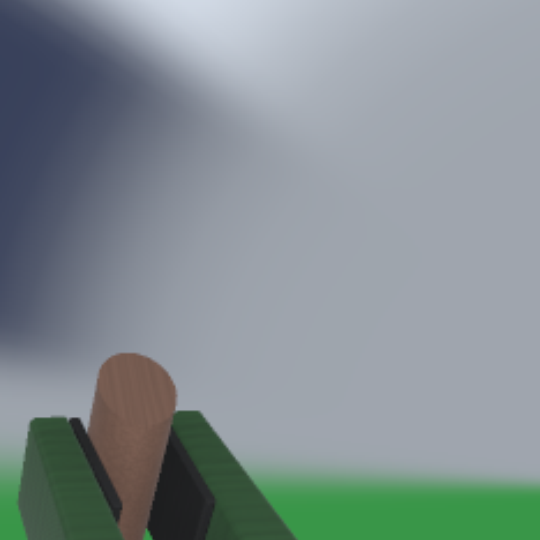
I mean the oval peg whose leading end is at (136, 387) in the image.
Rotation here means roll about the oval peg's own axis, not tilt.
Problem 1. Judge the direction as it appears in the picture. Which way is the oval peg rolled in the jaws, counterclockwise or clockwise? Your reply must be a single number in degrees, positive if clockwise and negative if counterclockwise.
12

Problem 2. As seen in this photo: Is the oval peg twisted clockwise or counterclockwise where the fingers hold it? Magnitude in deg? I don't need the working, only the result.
12° clockwise

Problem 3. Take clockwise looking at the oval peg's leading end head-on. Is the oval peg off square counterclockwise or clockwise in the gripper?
clockwise

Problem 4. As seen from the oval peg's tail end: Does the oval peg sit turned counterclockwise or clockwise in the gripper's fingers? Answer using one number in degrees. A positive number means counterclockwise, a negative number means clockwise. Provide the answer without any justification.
12

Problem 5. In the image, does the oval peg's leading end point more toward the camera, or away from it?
toward
